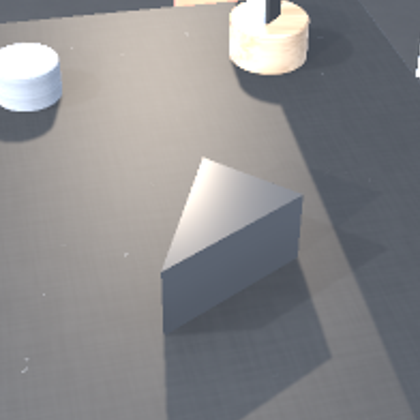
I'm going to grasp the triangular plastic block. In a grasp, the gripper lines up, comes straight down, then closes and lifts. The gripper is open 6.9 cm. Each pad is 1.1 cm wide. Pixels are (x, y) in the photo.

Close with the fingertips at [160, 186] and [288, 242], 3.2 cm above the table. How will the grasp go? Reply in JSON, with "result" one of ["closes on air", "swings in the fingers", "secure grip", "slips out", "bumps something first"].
{"result": "secure grip"}
